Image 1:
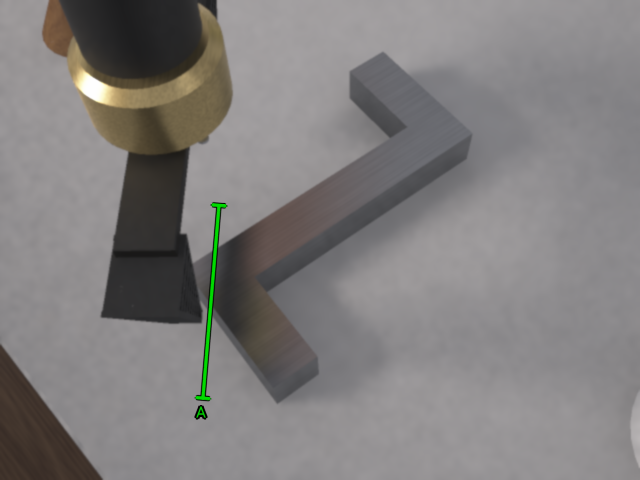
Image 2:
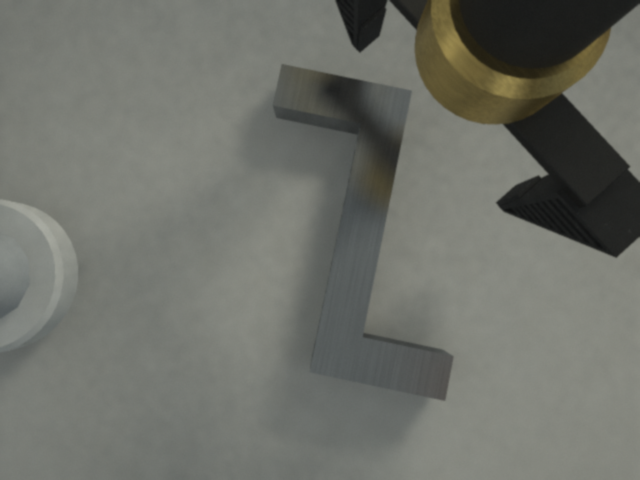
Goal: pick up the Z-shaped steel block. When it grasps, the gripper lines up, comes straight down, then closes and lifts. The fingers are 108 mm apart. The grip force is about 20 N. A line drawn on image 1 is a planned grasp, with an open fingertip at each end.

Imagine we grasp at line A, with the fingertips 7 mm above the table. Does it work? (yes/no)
no

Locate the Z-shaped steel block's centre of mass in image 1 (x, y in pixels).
(335, 209)
